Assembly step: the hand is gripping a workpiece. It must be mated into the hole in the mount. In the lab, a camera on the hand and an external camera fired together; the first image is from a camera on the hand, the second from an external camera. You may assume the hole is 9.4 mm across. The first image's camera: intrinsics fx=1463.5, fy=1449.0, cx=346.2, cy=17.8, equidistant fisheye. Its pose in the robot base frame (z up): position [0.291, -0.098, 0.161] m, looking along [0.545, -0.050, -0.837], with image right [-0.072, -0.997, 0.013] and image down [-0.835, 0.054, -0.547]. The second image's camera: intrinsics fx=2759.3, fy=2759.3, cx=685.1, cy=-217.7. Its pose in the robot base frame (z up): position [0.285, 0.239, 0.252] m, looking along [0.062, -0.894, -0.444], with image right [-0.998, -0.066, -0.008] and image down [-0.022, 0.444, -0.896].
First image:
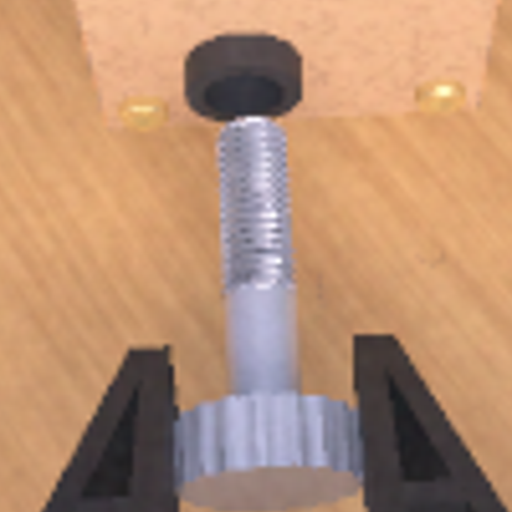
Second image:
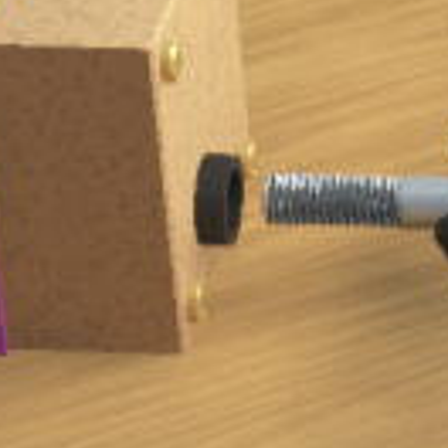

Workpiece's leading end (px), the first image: (251, 133)
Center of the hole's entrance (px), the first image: (244, 95)
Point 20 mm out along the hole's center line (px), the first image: (251, 253)
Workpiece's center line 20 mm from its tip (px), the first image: (259, 294)
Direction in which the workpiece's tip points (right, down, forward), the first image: [-0.07, -0.83, 0.55]
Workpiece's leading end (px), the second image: (268, 198)
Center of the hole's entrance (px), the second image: (233, 200)
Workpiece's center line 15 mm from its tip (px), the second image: (368, 201)
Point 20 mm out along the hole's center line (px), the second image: (367, 204)
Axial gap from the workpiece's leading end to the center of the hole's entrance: 5.0 mm
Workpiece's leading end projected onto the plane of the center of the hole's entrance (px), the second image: (234, 197)
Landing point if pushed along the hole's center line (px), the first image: (249, 95)

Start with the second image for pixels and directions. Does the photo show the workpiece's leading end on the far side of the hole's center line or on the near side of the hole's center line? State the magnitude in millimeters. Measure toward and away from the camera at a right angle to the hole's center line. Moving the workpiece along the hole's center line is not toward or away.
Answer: Far side, 0.5 mm
